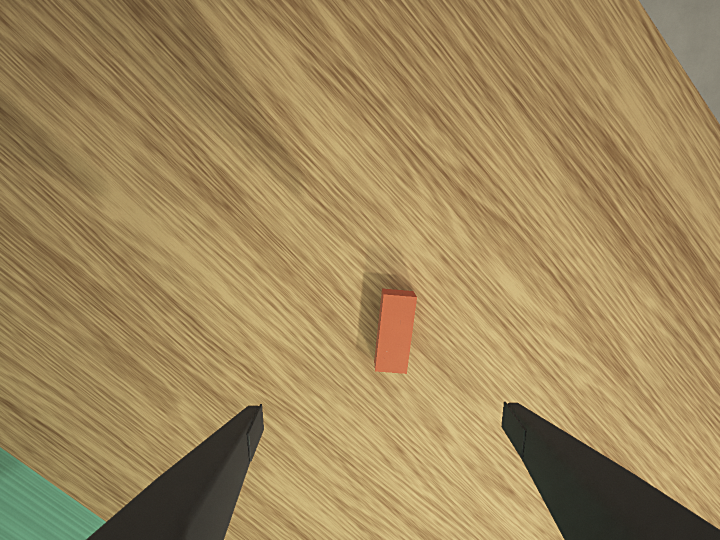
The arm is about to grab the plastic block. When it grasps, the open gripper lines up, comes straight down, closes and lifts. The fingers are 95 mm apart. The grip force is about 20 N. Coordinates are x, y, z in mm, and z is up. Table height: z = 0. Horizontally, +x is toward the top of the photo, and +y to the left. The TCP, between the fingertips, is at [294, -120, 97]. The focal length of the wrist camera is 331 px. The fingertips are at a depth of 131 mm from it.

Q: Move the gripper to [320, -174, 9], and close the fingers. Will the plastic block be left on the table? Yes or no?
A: Yes

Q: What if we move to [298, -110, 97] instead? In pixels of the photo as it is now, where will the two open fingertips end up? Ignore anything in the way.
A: [236, 407] and [477, 404]

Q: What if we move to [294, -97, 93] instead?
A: [208, 411] and [442, 408]
